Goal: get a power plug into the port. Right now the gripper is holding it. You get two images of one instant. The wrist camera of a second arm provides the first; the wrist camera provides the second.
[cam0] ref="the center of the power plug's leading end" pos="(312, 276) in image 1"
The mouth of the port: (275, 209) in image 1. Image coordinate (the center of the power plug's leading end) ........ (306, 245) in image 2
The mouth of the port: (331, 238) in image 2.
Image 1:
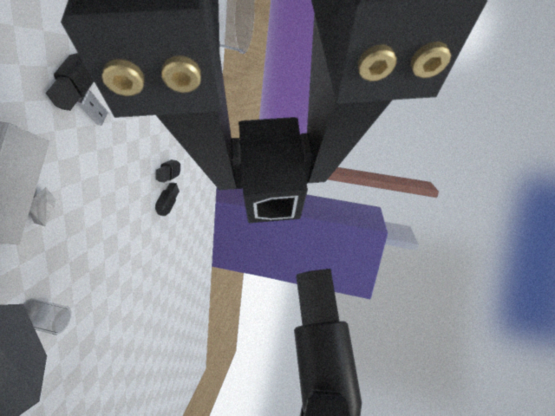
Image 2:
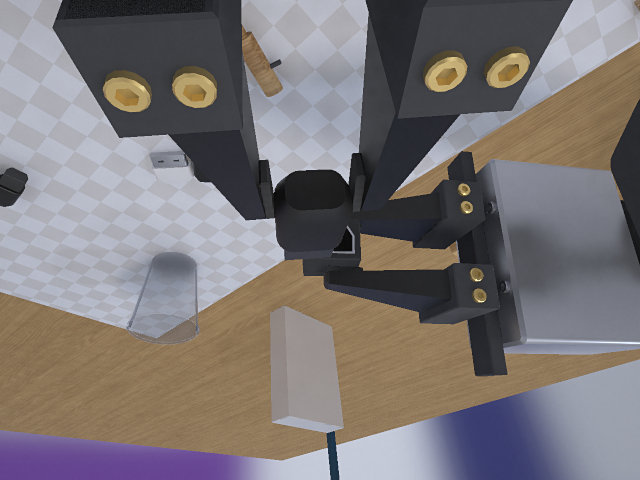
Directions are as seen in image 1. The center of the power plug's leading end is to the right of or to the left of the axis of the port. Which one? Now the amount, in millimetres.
Right, 9 mm
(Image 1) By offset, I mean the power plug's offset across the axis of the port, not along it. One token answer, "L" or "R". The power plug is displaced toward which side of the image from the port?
R
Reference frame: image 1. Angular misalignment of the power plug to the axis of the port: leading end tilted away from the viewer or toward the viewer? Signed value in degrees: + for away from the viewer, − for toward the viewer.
3.6
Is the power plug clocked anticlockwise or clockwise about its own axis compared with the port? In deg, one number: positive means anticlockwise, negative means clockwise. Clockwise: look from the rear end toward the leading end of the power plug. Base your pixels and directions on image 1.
5.7
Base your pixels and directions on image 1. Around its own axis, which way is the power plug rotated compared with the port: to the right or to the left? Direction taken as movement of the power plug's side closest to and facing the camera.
Left
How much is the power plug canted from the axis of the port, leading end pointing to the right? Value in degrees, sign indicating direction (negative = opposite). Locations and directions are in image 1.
-0.6
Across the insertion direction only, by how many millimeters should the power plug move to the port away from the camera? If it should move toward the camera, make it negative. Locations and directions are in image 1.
-10 mm
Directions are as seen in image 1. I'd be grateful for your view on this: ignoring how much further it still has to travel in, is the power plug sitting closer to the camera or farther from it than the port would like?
farther
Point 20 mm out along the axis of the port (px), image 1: (281, 278)
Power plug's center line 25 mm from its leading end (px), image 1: (326, 368)
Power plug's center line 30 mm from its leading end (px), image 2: (312, 205)
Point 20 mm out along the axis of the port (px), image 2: (334, 216)
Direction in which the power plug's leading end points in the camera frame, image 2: [-0.09, 0.35, 0.93]
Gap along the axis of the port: 19 mm
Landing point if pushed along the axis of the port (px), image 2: (306, 262)
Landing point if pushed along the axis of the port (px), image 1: (305, 217)
